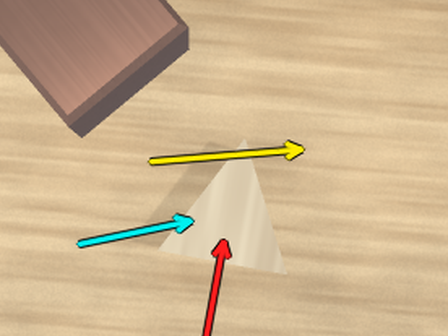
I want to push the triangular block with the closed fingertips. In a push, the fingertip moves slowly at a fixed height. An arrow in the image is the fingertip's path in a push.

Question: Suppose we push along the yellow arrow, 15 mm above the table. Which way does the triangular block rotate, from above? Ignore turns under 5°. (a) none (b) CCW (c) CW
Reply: c
